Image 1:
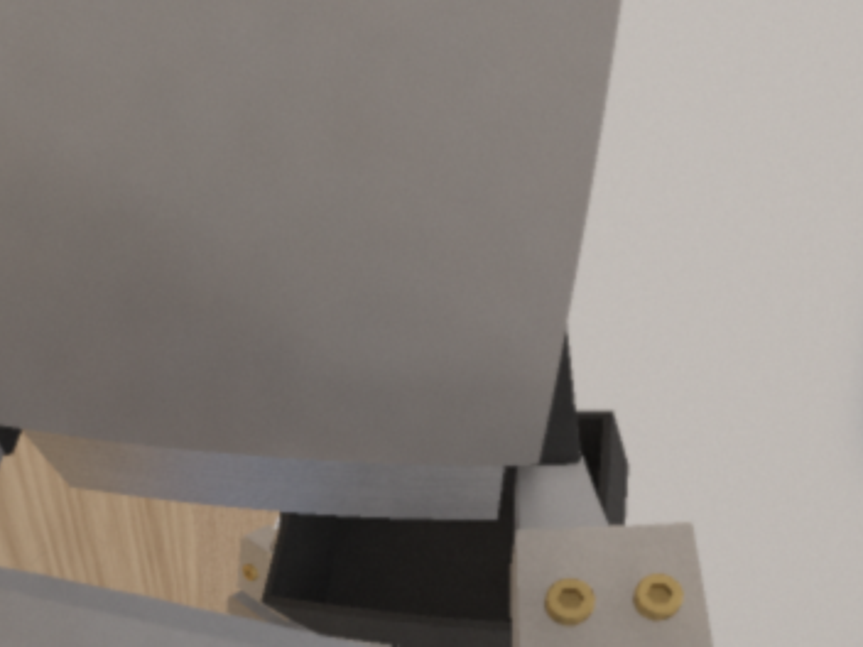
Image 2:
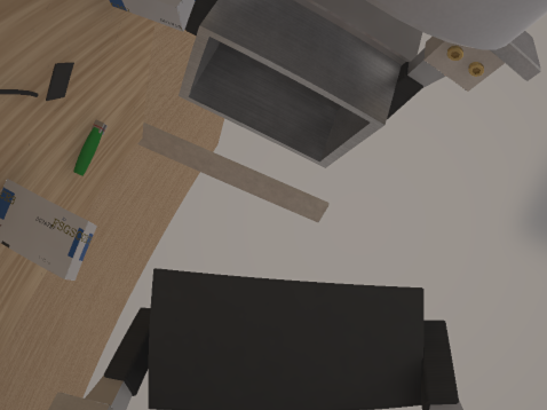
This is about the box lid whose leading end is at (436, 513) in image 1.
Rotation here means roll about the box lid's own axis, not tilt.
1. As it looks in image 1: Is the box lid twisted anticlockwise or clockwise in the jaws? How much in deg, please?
Anticlockwise, 24 degrees
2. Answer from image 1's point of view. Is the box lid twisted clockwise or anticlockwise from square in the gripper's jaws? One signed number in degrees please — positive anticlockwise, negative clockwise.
24
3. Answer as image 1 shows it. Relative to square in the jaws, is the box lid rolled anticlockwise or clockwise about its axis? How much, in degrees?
Anticlockwise, 24 degrees
